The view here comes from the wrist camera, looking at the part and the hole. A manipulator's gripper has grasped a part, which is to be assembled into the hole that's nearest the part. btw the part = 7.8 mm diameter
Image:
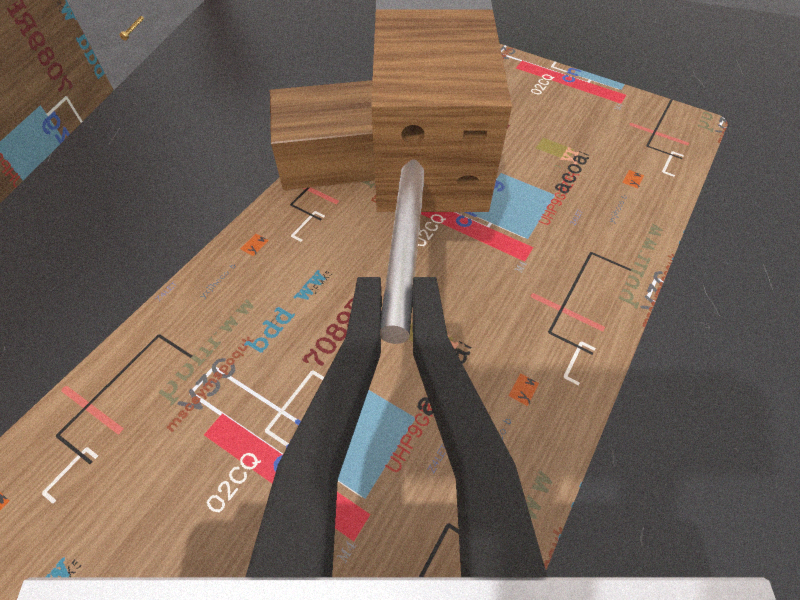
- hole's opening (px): (412, 134)
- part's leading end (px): (413, 164)
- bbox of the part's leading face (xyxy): [408, 159, 419, 168]
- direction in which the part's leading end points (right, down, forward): [0.09, -0.77, 0.64]
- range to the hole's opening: 18.3 cm
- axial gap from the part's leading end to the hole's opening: 12 mm
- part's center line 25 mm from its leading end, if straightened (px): (415, 219)
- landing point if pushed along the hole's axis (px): (413, 141)
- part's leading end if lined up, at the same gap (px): (413, 157)
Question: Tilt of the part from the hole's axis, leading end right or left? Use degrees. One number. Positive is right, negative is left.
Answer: +4.8
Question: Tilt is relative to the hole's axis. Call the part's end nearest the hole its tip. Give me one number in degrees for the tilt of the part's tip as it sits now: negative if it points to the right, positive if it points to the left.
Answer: -4.8°
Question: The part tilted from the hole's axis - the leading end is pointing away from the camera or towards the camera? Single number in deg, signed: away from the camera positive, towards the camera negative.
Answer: +6.5
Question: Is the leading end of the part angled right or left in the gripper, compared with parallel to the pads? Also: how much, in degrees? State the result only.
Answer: 5.1 deg right
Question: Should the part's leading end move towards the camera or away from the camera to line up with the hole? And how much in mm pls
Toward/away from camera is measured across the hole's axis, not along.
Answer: 3 mm towards
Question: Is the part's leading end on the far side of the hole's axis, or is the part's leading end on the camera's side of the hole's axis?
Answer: far side
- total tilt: 8.1 deg
